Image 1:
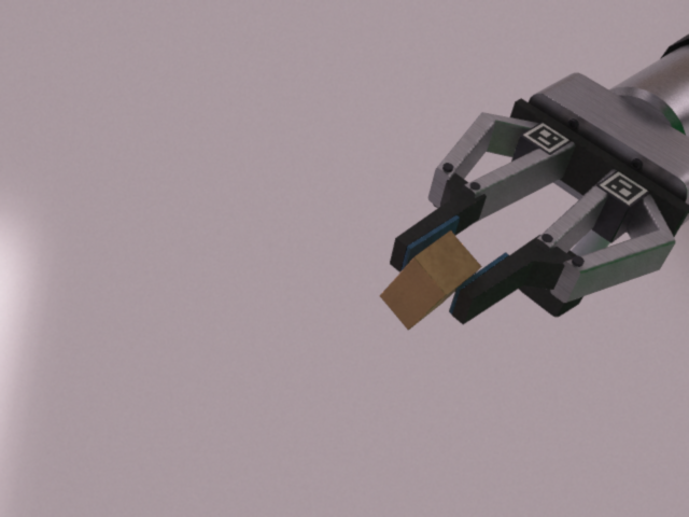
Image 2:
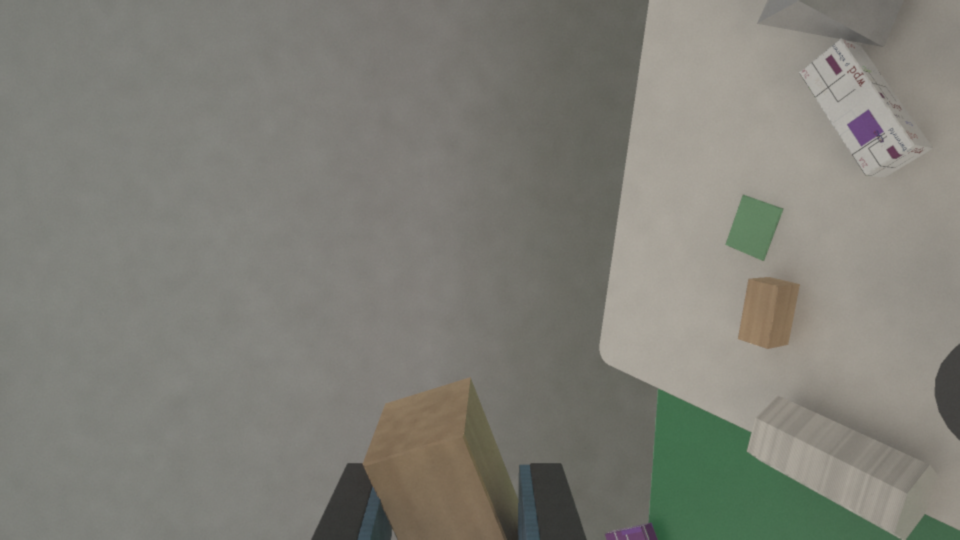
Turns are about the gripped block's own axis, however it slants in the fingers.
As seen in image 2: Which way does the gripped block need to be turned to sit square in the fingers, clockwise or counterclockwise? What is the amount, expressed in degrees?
20 deg clockwise
